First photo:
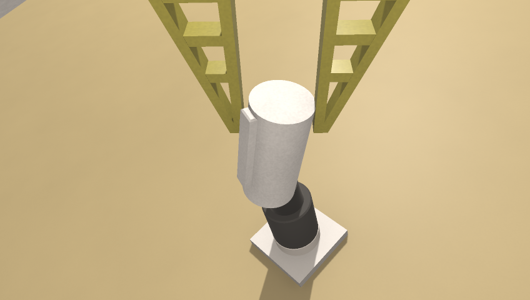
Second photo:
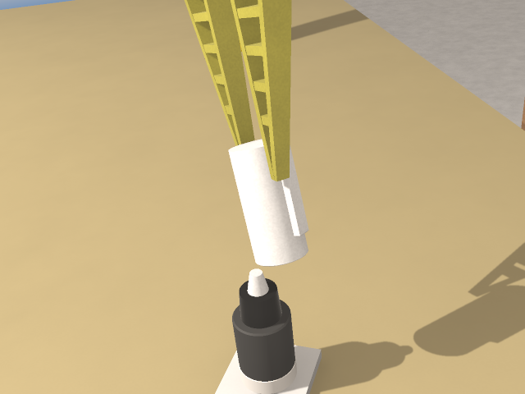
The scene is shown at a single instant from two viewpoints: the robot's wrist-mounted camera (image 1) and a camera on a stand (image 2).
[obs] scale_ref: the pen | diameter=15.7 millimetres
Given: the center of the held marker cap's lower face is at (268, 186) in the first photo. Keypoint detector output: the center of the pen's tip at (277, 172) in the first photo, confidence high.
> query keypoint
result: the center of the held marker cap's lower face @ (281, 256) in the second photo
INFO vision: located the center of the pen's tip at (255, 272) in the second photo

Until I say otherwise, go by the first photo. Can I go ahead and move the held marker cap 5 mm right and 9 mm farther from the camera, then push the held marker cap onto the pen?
Not yet. Tilt the held marker cap's rear end 17.3° left and 5.4° farther from the camera, pivoting on its bottom. Then make that move, and push it straight on.
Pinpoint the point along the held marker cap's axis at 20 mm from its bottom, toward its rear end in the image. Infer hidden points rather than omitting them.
(274, 150)
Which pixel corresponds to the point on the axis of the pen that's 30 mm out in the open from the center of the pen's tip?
(259, 117)
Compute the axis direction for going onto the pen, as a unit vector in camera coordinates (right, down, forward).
[0.22, 0.67, 0.71]
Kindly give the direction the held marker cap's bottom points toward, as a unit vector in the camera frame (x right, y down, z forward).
[-0.09, 0.67, 0.73]
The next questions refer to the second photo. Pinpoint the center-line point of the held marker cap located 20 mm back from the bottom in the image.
(269, 203)
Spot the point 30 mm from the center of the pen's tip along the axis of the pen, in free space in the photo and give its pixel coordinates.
(246, 201)
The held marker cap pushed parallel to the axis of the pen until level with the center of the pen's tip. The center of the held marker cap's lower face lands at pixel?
(282, 266)
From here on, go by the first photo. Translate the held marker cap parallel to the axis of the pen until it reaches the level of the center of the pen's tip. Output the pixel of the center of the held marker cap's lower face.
(271, 193)
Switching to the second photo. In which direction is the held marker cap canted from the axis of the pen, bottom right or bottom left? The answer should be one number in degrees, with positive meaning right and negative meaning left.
+6.6
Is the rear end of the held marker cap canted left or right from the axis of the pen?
left
